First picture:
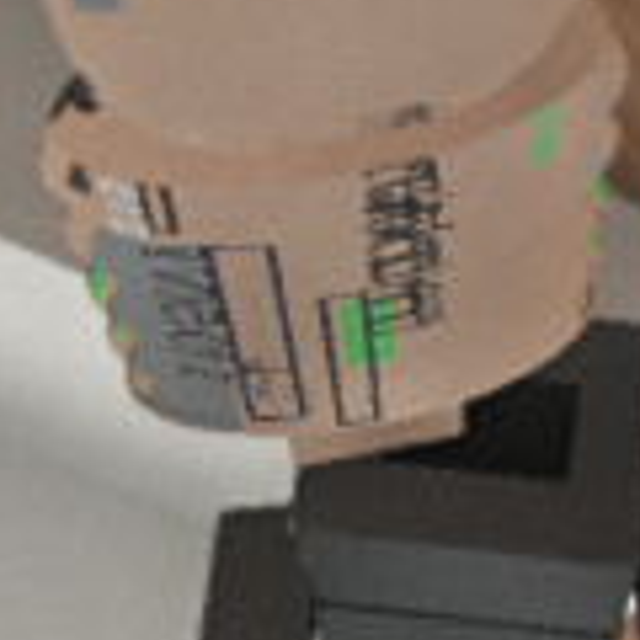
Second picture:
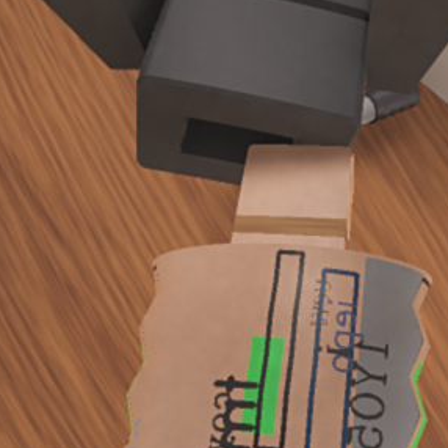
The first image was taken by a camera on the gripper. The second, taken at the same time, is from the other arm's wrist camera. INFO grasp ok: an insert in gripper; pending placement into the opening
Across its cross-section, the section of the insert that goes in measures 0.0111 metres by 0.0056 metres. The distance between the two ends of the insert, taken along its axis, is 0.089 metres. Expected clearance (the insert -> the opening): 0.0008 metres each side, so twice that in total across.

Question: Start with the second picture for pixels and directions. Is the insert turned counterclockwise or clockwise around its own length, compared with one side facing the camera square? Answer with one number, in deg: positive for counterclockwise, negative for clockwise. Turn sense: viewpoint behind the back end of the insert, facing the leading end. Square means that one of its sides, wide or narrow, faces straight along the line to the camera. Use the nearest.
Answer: 10
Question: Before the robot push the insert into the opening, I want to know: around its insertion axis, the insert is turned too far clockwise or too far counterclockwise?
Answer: Too far counterclockwise
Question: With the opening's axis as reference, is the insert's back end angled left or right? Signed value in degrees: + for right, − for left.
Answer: 0
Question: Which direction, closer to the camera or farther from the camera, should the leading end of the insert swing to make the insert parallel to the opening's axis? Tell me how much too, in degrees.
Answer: closer, 2°
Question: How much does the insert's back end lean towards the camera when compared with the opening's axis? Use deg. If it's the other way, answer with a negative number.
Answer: 2
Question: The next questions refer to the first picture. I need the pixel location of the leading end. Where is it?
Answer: (369, 413)
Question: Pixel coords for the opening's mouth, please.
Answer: (479, 422)
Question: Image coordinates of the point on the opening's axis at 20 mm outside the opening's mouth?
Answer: (481, 290)
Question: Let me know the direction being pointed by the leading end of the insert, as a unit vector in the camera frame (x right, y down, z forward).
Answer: [-0.05, 0.19, 0.98]
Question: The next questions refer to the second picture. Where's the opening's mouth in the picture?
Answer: (238, 145)
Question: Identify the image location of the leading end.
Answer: (303, 159)
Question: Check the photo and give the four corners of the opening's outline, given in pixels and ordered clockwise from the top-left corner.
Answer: (184, 116), (302, 140), (288, 173), (180, 152)
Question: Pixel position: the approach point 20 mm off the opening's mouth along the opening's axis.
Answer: (207, 318)
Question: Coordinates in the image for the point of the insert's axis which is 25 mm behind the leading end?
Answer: (275, 379)
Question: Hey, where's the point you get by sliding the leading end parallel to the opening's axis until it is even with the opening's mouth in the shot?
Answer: (303, 157)
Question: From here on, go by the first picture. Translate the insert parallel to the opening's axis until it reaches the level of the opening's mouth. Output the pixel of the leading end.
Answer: (369, 415)
